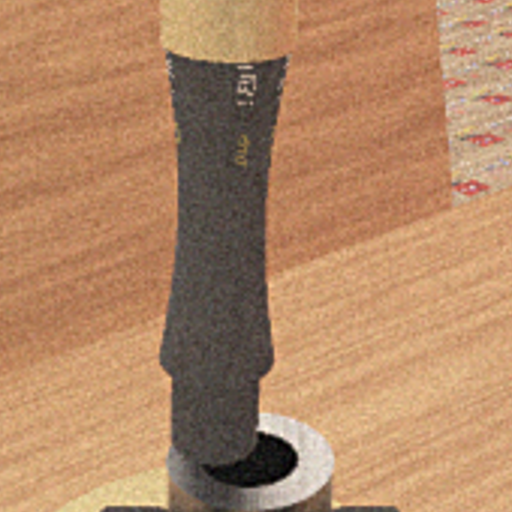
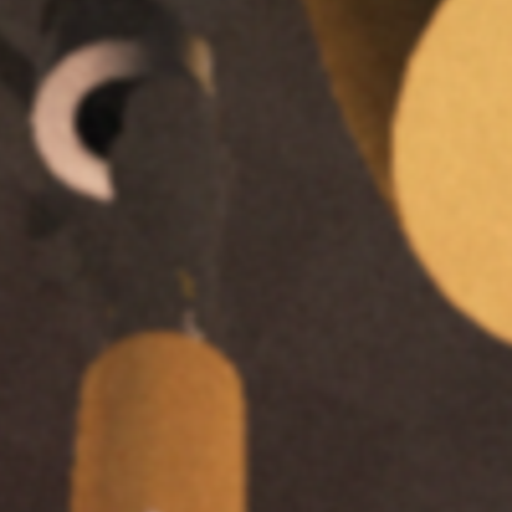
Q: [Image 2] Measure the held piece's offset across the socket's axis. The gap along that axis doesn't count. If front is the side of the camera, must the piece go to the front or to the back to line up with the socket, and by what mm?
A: To the back, 0.7 mm.

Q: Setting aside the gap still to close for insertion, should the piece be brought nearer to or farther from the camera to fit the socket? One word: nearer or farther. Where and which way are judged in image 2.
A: farther

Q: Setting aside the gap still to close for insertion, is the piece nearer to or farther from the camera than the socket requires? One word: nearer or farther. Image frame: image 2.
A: nearer

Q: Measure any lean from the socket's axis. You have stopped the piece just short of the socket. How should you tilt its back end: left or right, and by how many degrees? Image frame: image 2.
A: Right, 2°

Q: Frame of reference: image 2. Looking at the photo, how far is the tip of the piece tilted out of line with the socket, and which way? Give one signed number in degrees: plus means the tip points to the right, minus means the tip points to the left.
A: 2°

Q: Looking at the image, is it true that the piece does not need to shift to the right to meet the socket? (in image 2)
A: Yes

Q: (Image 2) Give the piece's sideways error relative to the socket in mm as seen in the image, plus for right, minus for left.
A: +4.8 mm
